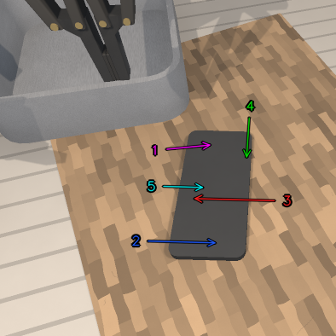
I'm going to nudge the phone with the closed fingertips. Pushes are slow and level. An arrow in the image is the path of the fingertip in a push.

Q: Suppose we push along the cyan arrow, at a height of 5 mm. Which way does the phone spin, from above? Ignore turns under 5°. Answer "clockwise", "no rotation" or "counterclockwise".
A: no rotation
